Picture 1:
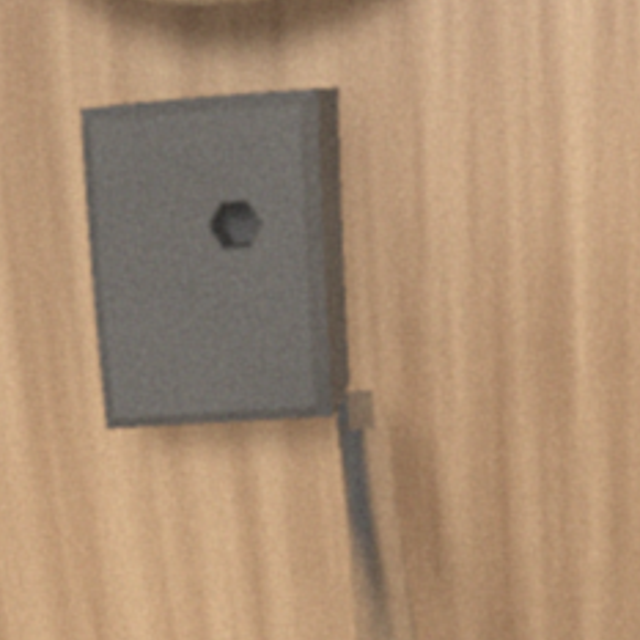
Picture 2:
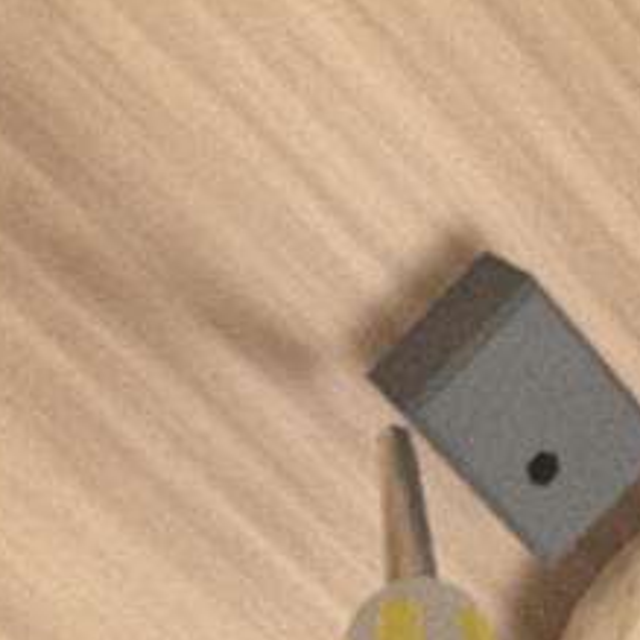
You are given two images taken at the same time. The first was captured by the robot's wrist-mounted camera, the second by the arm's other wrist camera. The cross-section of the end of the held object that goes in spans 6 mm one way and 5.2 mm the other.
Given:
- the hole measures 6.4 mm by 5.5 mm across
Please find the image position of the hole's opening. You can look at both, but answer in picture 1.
[234, 225]
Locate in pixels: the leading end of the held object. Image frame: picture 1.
[360, 407]
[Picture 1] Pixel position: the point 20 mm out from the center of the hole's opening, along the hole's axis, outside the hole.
[197, 246]
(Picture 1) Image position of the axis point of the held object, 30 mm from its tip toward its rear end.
[375, 548]
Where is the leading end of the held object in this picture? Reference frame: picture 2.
[395, 441]
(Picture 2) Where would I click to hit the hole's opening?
[543, 468]
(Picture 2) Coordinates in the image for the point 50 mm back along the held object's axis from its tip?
[406, 536]
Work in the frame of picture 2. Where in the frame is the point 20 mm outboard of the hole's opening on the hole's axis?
[596, 513]
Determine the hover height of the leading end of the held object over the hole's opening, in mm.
0.9 mm
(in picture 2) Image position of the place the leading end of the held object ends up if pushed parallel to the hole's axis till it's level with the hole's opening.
[393, 439]
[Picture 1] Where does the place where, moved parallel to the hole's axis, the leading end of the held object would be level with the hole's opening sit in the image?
[360, 406]
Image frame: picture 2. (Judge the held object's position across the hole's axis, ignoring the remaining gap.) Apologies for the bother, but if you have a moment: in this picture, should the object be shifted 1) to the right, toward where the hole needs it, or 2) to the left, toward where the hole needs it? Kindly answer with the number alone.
1
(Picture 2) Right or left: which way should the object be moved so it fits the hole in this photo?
right
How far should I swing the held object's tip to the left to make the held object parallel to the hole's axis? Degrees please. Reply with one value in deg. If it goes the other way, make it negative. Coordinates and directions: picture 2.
+17.2
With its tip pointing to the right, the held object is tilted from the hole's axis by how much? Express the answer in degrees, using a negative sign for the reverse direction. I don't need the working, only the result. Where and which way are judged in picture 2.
+17.2
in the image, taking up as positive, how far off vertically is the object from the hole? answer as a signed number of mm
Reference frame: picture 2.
+5.0 mm
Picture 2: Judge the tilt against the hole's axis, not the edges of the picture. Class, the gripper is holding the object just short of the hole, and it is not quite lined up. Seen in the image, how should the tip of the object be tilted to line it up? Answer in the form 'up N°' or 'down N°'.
up 4.6°
